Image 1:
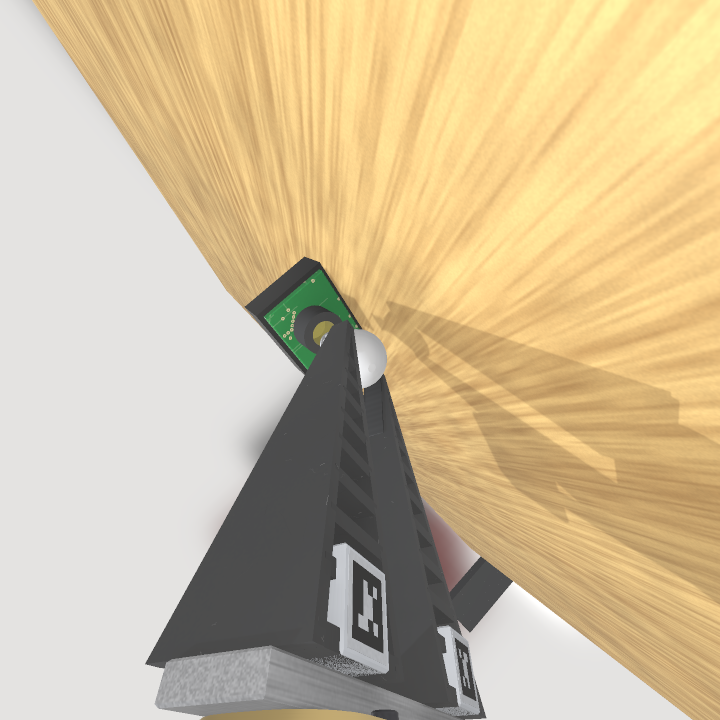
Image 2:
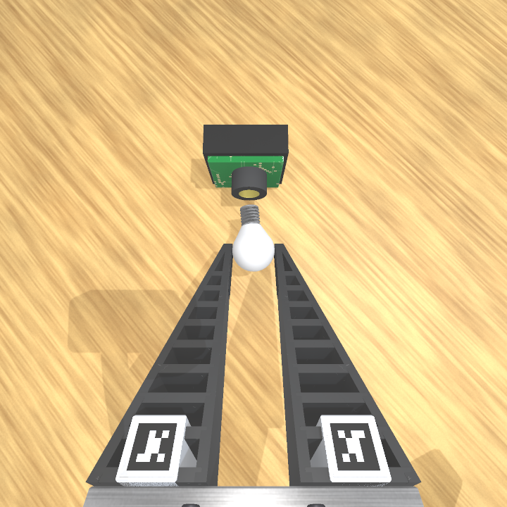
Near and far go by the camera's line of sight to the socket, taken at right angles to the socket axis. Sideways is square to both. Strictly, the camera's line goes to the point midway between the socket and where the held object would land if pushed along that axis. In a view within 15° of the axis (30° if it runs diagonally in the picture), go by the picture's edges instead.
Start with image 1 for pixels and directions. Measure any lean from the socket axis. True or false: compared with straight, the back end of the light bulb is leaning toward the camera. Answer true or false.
true
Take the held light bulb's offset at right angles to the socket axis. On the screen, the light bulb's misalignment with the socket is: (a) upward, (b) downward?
(b) downward
